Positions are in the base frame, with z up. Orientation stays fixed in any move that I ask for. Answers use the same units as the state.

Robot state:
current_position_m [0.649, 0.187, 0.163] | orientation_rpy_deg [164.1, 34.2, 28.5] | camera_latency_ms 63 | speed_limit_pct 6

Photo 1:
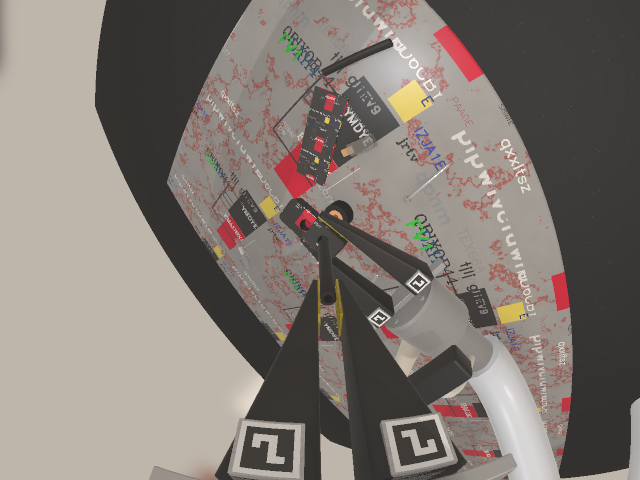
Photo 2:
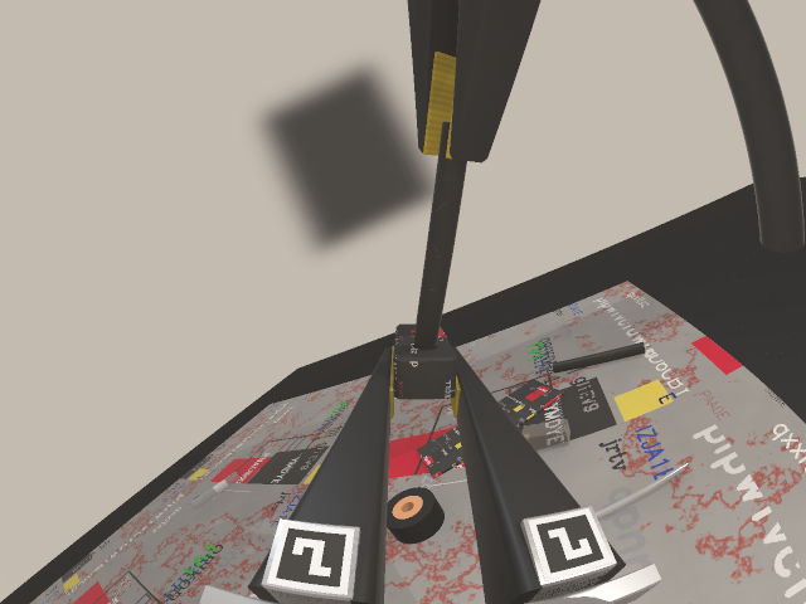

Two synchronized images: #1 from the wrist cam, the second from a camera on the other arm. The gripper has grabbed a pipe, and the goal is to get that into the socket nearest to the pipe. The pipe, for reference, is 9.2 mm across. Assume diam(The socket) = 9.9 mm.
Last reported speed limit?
6%
